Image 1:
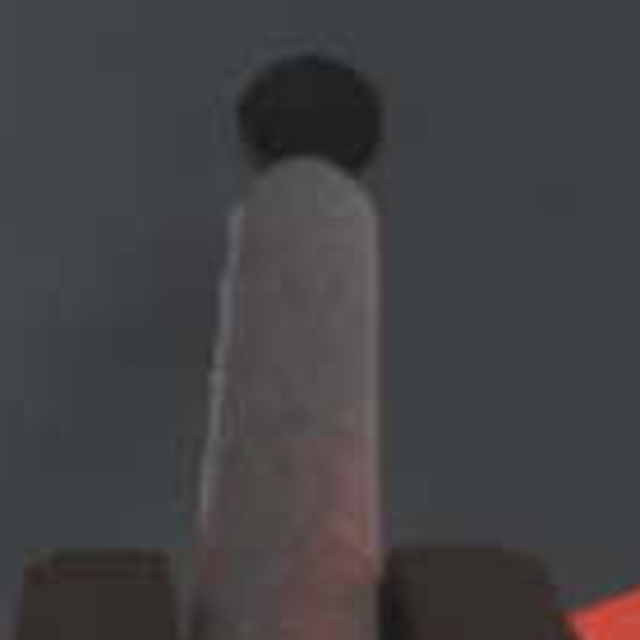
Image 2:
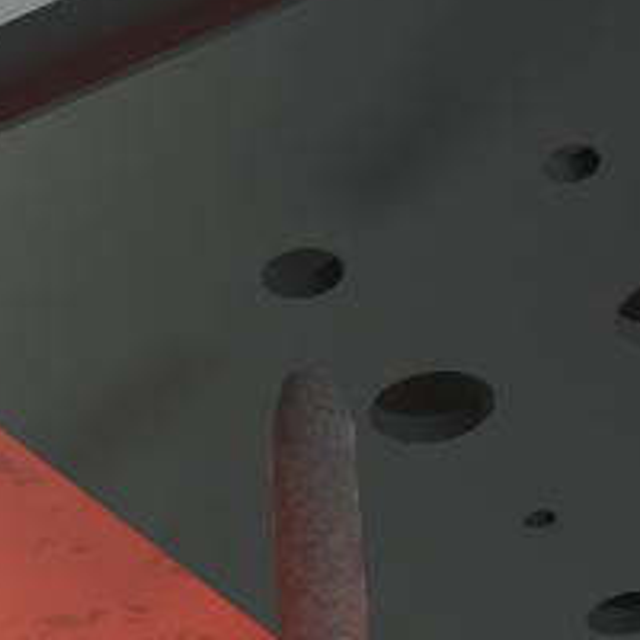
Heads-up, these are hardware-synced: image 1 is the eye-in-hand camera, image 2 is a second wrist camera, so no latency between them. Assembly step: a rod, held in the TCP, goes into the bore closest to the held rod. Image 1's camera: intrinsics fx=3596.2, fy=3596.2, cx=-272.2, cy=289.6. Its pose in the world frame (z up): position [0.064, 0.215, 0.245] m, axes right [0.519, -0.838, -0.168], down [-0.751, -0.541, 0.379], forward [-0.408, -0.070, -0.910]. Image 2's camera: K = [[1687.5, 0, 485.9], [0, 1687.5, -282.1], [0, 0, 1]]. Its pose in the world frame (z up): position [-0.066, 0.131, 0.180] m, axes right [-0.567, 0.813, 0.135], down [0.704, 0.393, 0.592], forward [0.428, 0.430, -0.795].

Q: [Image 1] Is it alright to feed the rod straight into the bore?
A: Yes. It's lined up and straight, so slide it straight in.
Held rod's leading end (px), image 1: (305,202)
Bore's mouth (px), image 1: (309,124)
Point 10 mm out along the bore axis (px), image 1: (304,213)
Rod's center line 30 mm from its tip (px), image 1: (288,547)
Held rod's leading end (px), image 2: (309,383)
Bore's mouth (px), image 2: (303,273)
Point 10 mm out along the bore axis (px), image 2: (310,400)
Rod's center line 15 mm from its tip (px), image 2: (320,607)
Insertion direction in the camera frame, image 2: [-0.13, -0.59, 0.79]
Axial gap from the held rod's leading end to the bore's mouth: 8.8 mm
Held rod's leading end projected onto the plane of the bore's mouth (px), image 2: (302,273)
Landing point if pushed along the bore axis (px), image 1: (310,124)
